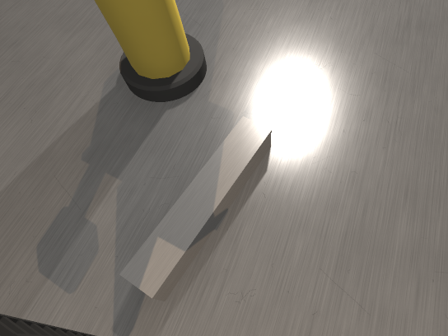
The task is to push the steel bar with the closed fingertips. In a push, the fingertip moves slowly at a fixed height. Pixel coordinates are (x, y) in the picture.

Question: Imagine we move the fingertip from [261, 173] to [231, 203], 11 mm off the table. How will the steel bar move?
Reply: It slides along with almost no turn.
